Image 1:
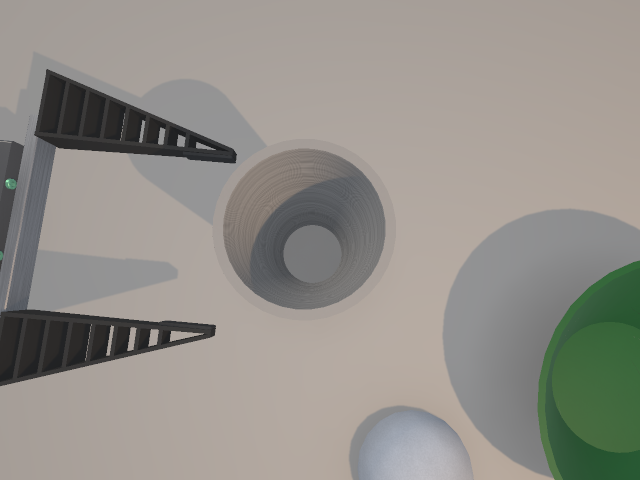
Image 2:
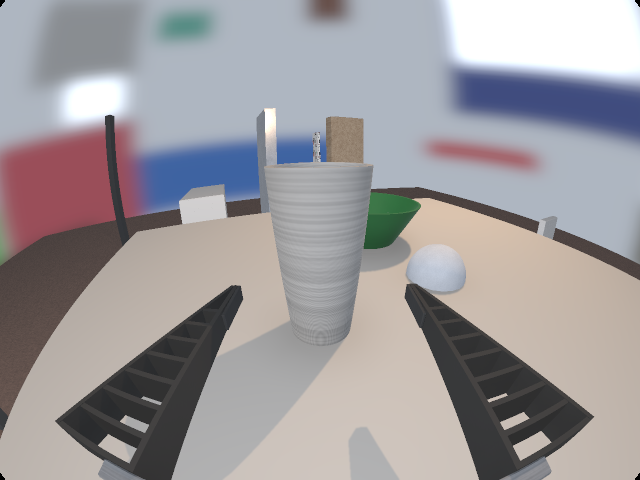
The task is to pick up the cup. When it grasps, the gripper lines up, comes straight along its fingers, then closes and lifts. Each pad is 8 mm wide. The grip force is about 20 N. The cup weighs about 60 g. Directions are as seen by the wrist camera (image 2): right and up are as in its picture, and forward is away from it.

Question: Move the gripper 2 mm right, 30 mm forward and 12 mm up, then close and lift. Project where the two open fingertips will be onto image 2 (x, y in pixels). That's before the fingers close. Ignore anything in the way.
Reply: (259, 262) and (392, 260)

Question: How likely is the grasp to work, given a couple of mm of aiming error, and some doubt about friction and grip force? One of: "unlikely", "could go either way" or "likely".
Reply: could go either way

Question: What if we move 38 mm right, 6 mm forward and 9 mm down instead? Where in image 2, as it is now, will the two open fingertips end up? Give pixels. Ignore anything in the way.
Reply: (318, 308) and (460, 299)

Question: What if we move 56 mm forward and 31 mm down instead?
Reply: (267, 317) and (377, 316)

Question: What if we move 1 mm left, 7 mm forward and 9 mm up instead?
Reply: (243, 271) and (400, 270)

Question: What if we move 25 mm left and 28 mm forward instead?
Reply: (218, 281) and (348, 282)
